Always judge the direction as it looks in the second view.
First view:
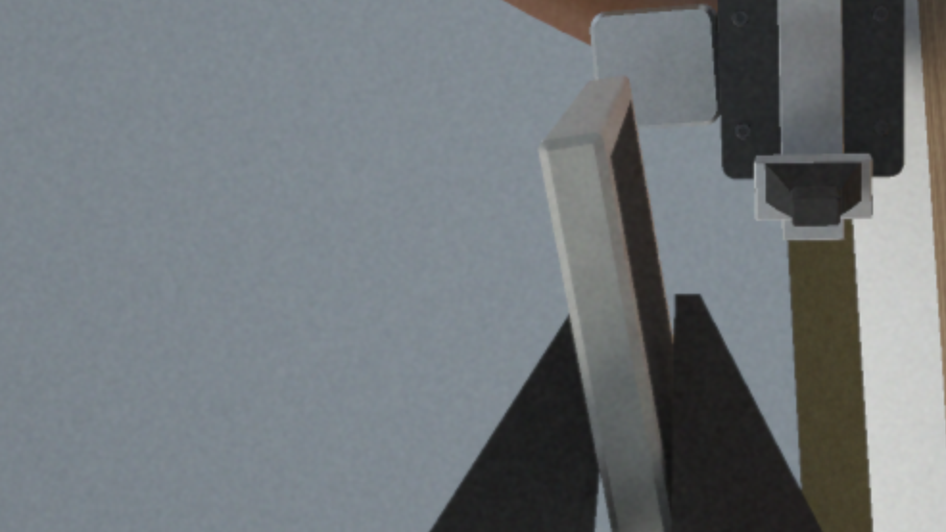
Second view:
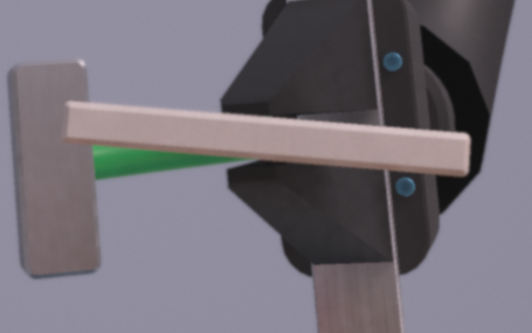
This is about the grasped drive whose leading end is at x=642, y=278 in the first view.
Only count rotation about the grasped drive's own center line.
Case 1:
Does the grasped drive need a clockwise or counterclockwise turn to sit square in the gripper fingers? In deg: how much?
counterclockwise, 9°
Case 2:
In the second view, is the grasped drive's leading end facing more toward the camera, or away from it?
toward
